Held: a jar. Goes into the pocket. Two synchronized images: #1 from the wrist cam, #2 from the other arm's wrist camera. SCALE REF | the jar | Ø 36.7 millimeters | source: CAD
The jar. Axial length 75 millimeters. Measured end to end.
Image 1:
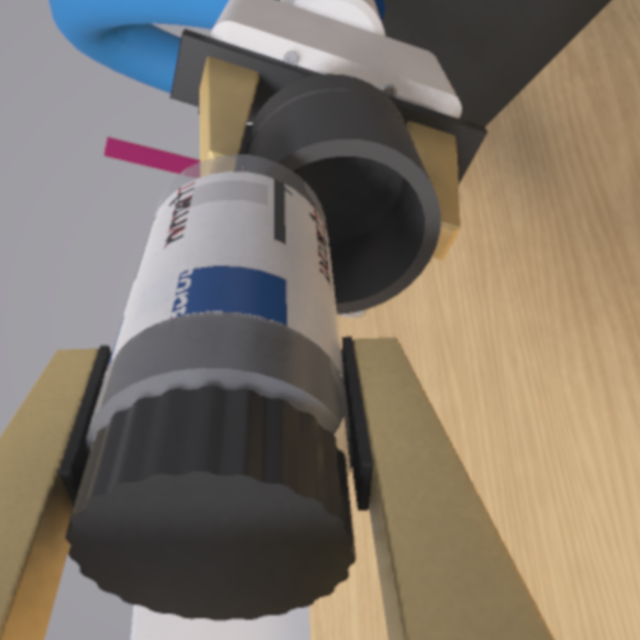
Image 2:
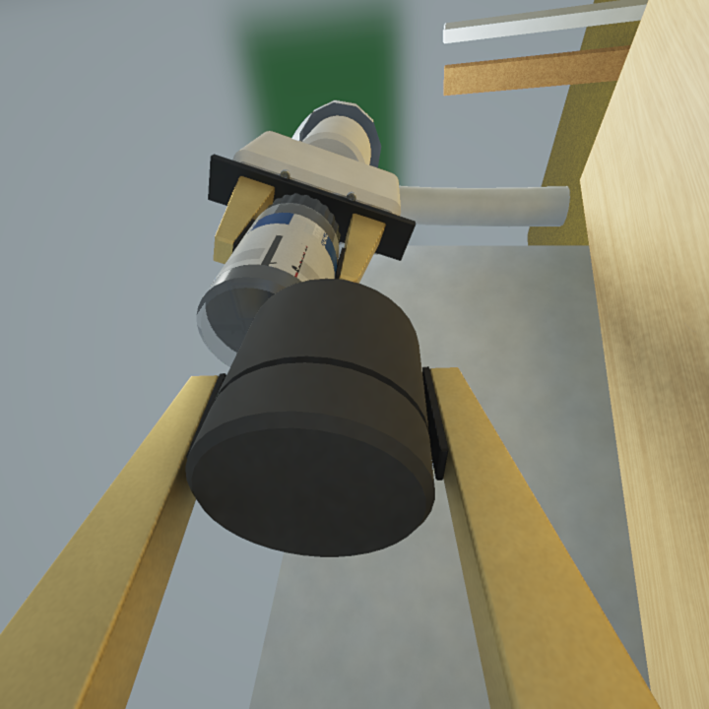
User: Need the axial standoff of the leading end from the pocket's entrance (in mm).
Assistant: 7 mm

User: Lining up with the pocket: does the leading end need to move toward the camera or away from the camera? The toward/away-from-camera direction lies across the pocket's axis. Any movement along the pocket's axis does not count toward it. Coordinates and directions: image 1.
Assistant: Away

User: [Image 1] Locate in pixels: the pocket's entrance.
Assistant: (338, 236)

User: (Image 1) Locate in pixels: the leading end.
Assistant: (240, 230)

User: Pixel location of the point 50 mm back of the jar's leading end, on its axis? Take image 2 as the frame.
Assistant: (289, 259)

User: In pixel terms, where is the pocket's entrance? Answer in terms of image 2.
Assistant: (333, 354)

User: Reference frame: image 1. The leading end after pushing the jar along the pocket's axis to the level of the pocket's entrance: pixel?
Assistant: (241, 214)

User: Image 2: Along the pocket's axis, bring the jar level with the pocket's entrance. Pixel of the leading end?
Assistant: (251, 351)

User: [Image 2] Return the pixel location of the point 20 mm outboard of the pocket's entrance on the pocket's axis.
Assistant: (340, 314)

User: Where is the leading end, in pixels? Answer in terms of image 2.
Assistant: (257, 337)

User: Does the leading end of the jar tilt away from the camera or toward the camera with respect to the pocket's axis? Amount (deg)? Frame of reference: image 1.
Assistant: Toward, 1°

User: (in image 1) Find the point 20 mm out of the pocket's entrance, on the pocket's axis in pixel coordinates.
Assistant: (347, 288)

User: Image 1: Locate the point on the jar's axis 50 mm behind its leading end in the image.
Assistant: (225, 405)
